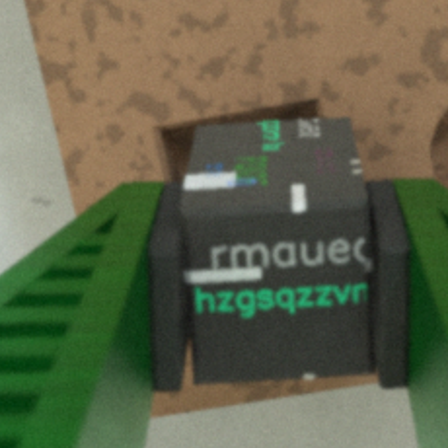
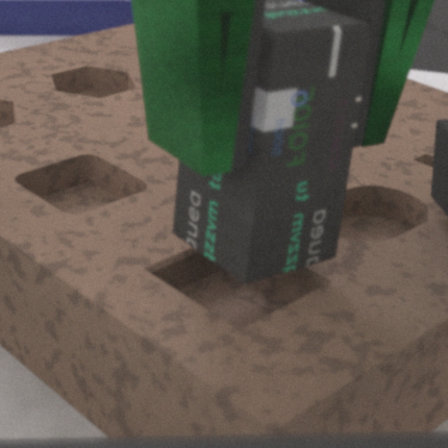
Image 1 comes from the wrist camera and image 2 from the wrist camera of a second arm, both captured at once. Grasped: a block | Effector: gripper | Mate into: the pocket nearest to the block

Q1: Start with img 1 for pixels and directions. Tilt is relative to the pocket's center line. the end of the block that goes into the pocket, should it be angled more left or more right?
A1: right

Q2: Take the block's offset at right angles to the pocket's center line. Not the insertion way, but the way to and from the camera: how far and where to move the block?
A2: 1.4 mm farther from the camera

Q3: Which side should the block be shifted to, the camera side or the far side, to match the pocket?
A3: The far side, 1.4 mm.

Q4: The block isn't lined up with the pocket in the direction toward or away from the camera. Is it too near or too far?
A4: Too near

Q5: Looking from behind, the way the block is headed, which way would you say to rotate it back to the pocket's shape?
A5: Counterclockwise.

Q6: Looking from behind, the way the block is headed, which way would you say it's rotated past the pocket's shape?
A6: Clockwise.

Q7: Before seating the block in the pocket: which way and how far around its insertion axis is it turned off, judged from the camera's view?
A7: clockwise 7°

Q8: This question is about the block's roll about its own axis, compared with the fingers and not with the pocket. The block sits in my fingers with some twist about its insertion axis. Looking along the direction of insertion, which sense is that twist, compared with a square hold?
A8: Counterclockwise

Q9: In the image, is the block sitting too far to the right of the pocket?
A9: Yes

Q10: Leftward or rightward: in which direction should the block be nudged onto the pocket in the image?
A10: Leftward

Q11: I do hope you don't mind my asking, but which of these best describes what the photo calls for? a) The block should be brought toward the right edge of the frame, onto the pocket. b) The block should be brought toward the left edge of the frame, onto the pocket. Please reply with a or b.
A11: b

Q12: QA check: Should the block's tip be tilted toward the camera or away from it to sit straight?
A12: The tip should be tilted 2° toward the camera.
